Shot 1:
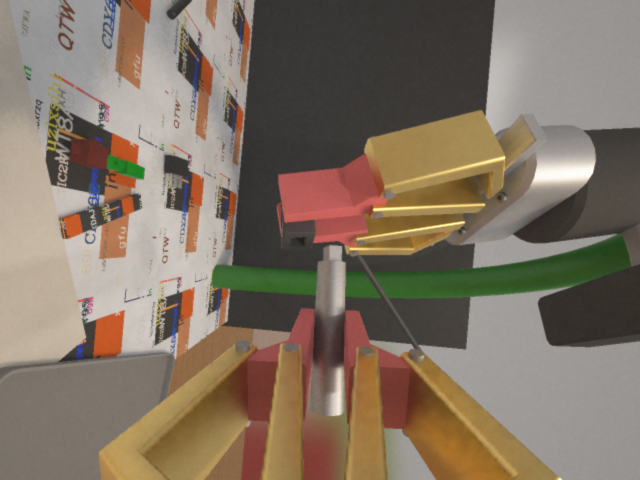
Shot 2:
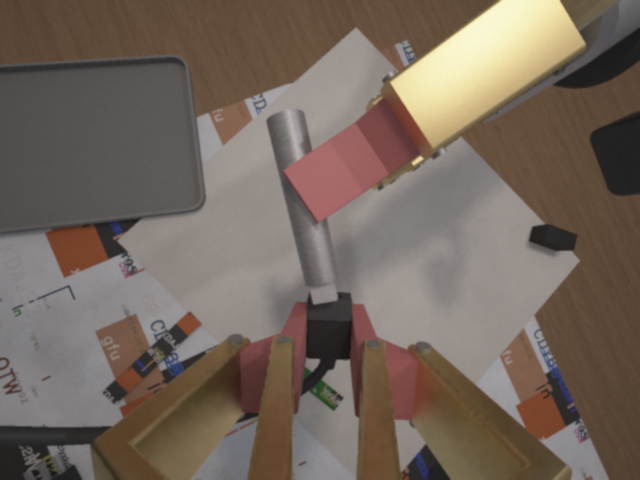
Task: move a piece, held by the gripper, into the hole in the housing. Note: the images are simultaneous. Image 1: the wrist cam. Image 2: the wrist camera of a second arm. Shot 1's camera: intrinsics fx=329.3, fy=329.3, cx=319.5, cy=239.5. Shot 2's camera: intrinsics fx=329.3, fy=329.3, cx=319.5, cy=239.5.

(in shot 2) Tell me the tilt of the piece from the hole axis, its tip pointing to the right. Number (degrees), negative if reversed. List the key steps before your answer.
Tip at (327, 300)
50 mm back along its center line: (296, 164)
If it were straight, that would be at (331, 158)
The difference has a component of 35.7 px to the left
At about 2.85 px/mm, that's 35.7 / 2.85 = 12.5 mm
Its rear end leans asin(12.5 / 50) = 14° that way, so its tip points to the right
=> 14

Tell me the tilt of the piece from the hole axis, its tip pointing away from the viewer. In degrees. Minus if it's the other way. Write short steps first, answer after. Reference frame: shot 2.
If it were straight, the piece would be seen about 75° from end-on
It's seen about 79° from end-on
Its rear end leans 79 - 75 = 4° away from the viewer, so its tip points toward the viewer
=> -4

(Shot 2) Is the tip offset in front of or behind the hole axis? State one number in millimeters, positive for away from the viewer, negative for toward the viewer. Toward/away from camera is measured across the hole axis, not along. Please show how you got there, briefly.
Shot 2: tip at (327, 300), hole at (329, 295)
Shot 1: tip at (332, 246), hole at (298, 241)
Let g be the gap along the axis, d the offset away from shot 2's camera, and s the offset to the right in shot 2
s ≈ -1.0 mm
In shot 2 it looks -1.8 mm out along the axis: 0.97 g + 0.25 d = -1.8
In shot 1 it looks 14.9 mm across the axis (right is positive): -1.0 d + 0.1 s = 14.9
Solving: g = 2.0 mm, d = -15.0 mm
=> -15.0

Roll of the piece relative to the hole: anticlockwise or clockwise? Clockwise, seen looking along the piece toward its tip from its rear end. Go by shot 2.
clockwise

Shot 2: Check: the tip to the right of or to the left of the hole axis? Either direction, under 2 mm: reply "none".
none

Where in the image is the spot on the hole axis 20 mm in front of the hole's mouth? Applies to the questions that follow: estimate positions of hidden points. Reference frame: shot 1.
(300, 286)

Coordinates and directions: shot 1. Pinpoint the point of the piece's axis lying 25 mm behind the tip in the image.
(330, 304)

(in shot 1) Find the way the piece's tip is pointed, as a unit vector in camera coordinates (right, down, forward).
[0.04, -0.98, 0.19]

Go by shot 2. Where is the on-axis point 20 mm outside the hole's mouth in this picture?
(331, 246)

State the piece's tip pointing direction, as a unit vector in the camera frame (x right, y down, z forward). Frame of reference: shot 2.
[0.22, 0.98, 0.00]

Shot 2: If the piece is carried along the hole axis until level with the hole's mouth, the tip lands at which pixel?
(326, 306)

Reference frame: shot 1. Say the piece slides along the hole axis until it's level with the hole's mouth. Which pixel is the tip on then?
(331, 242)

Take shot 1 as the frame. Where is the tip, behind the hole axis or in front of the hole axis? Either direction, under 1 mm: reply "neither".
behind

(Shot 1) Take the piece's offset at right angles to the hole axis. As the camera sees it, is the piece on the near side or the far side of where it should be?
the far side
